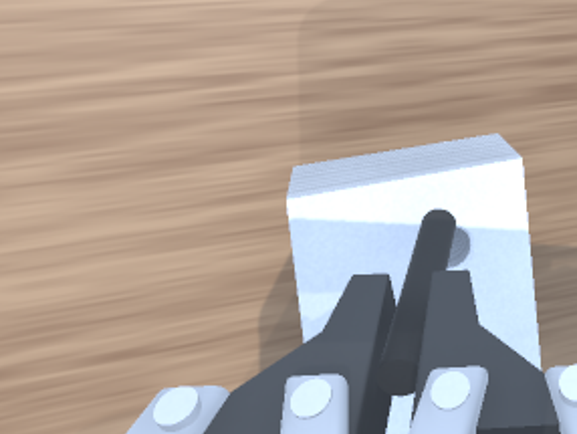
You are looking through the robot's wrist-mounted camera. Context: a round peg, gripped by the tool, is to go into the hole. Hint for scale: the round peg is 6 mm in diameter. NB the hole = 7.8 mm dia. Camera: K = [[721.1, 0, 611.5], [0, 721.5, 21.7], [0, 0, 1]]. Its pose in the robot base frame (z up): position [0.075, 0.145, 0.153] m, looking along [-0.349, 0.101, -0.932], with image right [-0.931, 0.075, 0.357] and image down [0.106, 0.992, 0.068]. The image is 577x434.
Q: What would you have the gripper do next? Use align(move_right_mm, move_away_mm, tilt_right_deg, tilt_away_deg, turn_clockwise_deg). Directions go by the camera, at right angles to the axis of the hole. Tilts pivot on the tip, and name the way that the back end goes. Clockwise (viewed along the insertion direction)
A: align(0.1, 6.8, 20, -9, 0)
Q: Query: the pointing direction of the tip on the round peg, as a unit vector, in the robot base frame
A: [-0.29, -0.22, -0.93]
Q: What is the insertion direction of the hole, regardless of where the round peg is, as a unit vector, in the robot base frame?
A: [0.00, 0.00, -1.00]
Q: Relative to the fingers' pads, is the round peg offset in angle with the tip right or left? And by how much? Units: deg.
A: 0 deg
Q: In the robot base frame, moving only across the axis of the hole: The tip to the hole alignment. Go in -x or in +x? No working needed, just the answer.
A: -x
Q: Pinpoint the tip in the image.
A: [439, 223]
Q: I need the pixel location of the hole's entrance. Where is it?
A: [449, 248]
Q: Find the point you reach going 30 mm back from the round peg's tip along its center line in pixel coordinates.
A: [407, 350]
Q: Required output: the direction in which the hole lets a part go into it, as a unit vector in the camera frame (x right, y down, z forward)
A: [-0.36, -0.07, 0.93]
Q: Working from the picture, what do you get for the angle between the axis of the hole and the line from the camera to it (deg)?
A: 22 deg
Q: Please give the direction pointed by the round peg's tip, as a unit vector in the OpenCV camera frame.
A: [-0.08, -0.31, 0.95]
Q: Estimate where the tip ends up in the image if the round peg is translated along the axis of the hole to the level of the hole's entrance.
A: [436, 216]
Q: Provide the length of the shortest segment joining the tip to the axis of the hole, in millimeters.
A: 6.8 mm
